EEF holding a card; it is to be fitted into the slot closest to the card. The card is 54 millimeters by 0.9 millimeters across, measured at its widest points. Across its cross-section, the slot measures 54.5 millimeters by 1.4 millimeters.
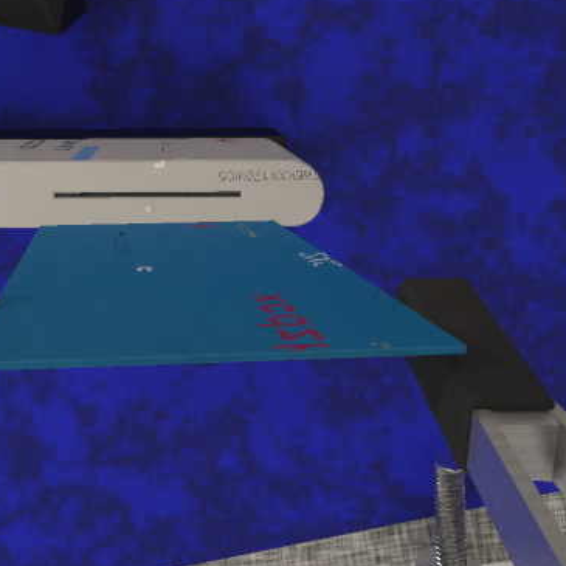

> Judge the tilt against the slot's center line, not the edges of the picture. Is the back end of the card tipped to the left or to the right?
right
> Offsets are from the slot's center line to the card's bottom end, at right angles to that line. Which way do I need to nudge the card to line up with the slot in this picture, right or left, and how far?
Left, 3.6 mm
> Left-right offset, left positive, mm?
-3.6 mm
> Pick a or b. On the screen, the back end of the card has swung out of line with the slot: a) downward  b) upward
b
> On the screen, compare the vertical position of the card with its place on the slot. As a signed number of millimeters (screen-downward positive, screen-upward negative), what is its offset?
-0.9 mm
